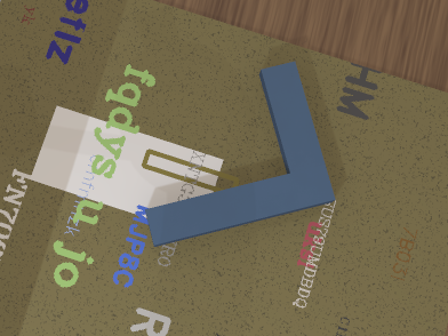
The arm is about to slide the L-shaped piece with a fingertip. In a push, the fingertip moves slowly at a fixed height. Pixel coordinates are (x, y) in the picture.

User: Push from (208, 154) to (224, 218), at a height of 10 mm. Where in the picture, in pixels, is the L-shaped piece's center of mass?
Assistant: (259, 172)

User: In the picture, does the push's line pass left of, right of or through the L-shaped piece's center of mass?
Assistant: Left of it

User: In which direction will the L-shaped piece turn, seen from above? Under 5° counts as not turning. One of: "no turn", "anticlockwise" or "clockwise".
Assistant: anticlockwise
